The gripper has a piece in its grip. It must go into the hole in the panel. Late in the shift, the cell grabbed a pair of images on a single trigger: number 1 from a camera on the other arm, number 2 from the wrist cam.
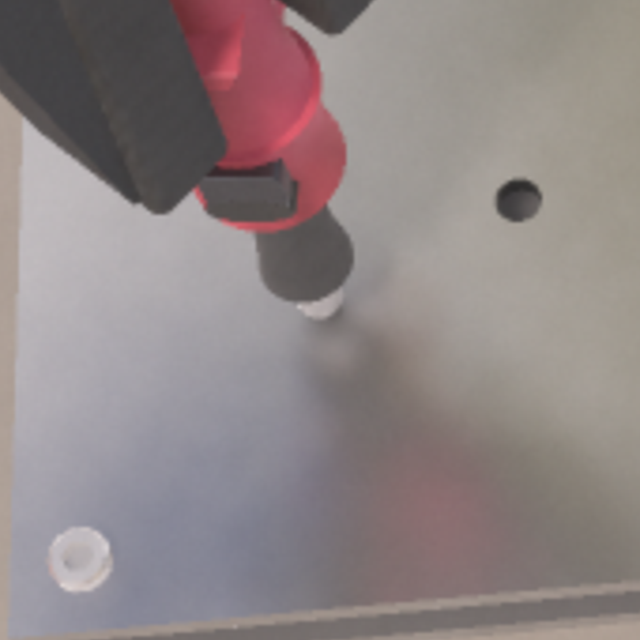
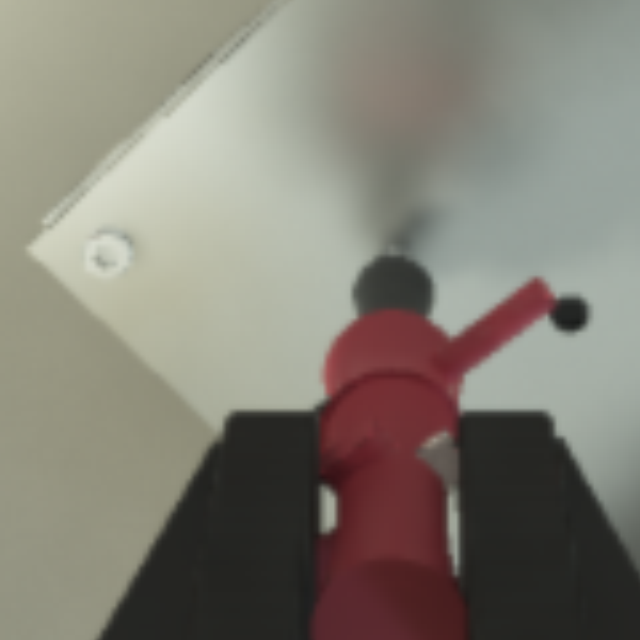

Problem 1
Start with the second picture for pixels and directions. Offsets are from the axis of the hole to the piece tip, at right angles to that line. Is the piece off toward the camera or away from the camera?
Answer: toward the camera
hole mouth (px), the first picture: (518, 200)
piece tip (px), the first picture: (321, 297)
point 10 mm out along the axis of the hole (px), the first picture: (504, 144)
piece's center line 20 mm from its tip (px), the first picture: (278, 186)
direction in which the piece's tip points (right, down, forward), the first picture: [0.05, 0.48, 0.88]
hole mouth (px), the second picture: (570, 314)
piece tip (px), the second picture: (393, 264)
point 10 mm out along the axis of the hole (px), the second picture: (579, 358)
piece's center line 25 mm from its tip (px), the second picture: (393, 379)
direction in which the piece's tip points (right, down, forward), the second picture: [0.04, -0.19, 0.98]
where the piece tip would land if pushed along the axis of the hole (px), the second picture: (394, 255)
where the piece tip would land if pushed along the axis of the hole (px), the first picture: (325, 309)
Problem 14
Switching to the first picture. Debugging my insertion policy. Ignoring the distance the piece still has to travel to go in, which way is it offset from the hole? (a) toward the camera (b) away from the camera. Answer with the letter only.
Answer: a
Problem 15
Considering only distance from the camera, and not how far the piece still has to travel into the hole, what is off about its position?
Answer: It is too close to the camera
